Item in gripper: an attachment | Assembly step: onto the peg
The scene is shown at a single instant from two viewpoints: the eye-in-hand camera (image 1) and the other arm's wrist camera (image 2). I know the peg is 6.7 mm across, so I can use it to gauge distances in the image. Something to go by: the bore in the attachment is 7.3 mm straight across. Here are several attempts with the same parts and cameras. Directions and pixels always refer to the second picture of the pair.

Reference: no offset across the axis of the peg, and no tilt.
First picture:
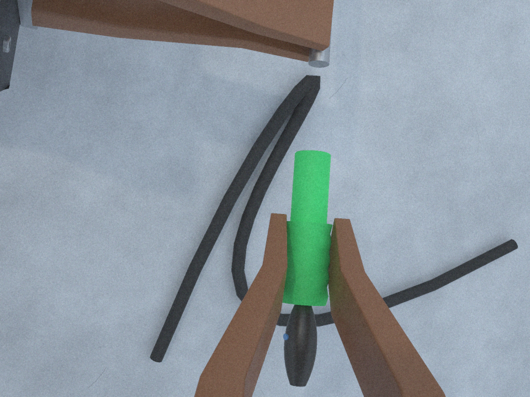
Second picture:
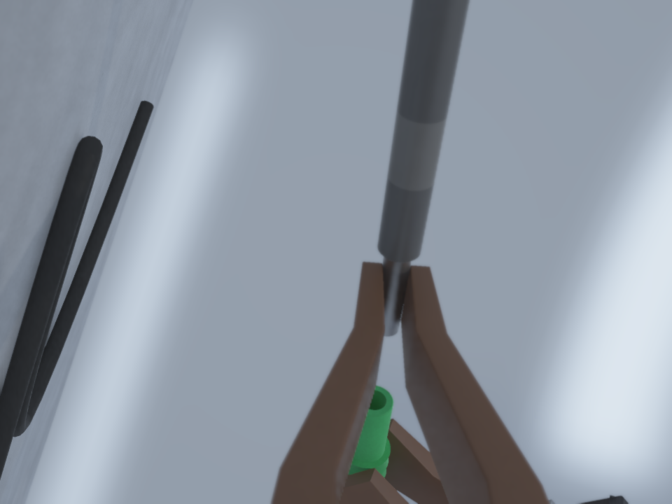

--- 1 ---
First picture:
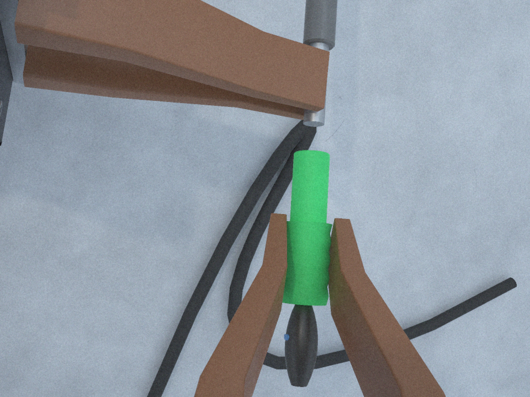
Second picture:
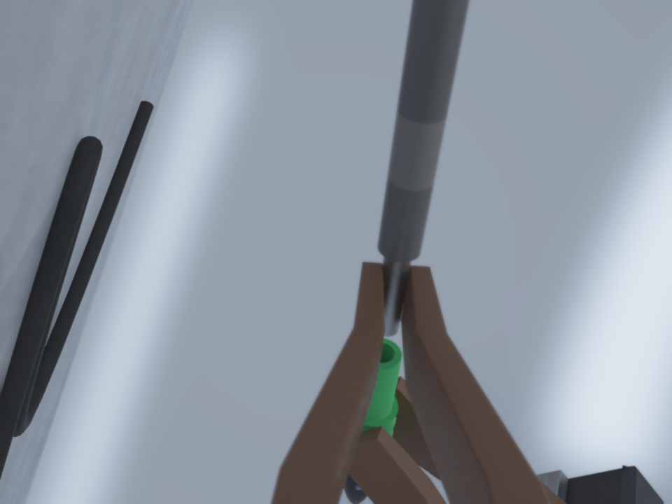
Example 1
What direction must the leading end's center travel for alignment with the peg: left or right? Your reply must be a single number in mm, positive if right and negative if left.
0.1

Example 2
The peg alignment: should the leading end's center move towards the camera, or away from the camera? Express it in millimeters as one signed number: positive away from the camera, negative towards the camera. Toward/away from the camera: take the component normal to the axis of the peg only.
0.0
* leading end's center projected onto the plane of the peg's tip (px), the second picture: (385, 327)
